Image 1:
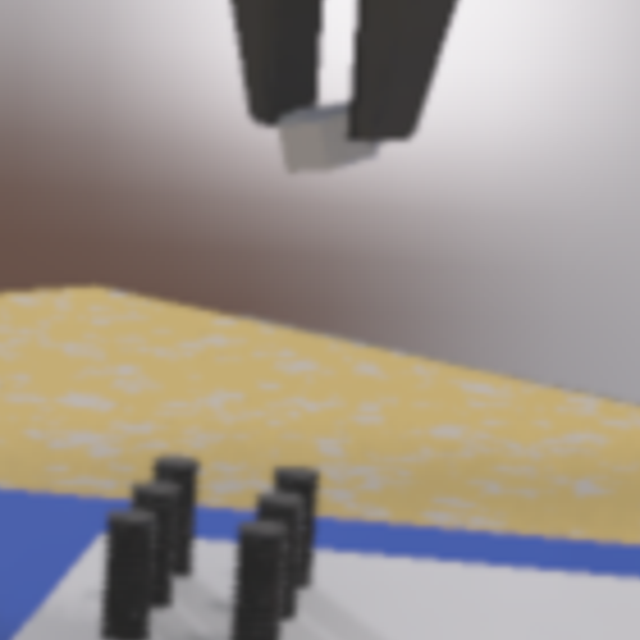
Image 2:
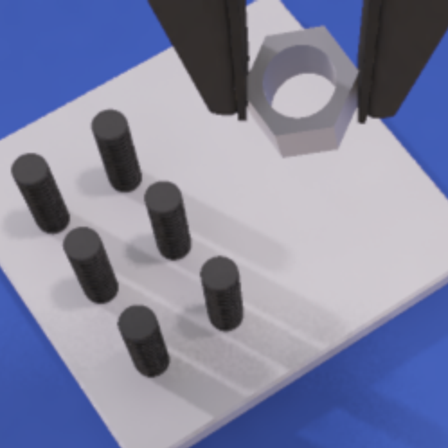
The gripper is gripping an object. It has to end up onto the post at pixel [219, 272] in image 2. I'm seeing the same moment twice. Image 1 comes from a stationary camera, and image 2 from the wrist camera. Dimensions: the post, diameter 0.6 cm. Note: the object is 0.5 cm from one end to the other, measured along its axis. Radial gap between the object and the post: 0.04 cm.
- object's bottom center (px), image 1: (334, 160)
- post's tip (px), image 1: (262, 526)
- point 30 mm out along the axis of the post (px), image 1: (280, 253)
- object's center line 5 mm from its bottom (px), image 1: (325, 113)
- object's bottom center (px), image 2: (305, 107)
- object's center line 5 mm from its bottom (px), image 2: (299, 81)
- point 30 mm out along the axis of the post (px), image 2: (197, 134)
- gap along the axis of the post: 41.9 mm
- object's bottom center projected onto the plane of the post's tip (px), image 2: (300, 311)
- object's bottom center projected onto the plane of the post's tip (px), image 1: (308, 555)
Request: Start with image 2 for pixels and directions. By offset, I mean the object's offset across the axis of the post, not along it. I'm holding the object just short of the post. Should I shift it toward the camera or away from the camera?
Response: I should shift it away from the camera.
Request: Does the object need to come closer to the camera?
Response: No.
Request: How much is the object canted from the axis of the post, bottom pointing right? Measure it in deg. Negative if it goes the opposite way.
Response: 9
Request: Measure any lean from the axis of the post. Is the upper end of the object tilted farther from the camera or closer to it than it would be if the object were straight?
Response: closer
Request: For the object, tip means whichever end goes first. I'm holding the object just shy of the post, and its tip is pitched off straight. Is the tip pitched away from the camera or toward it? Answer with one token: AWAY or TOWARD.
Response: AWAY
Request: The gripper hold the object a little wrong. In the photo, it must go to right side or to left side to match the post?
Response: Left side
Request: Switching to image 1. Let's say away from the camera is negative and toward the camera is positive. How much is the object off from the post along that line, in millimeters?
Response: +12.7 mm
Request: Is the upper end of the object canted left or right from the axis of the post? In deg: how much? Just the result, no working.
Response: left, 15 deg
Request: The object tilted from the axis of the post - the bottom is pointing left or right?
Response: right
